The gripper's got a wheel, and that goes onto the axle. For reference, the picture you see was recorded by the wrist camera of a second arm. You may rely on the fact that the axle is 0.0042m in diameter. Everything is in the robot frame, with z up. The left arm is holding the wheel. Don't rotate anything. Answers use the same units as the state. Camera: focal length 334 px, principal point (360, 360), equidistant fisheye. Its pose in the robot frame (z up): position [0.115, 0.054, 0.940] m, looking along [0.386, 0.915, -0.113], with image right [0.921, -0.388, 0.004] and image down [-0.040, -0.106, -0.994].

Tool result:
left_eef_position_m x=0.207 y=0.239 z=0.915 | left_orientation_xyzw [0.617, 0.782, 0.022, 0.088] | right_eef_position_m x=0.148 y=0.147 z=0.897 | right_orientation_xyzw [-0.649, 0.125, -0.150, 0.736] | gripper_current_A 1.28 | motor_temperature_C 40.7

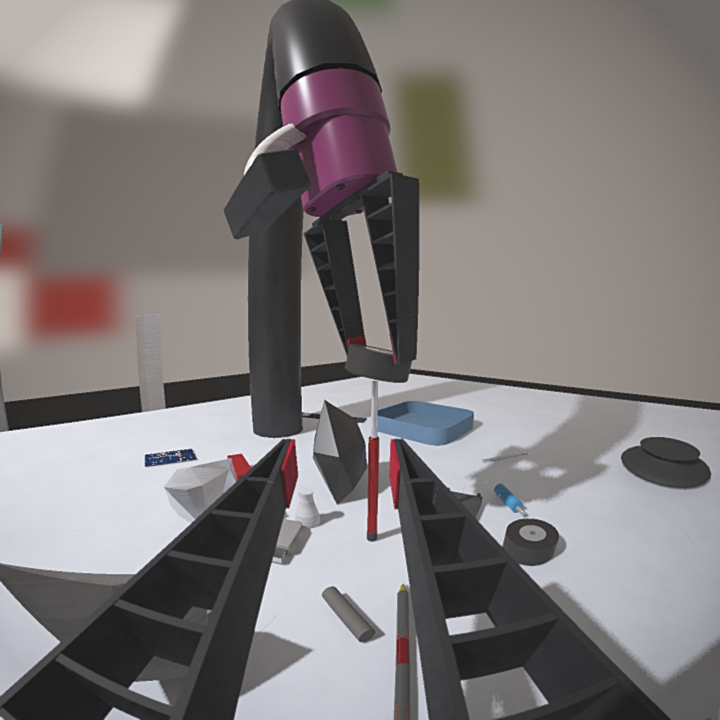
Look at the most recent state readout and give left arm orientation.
[0.617, 0.782, 0.022, 0.088]
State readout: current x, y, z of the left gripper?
x=0.207 y=0.239 z=0.915
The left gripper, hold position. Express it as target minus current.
x=0.000 y=0.000 z=0.000
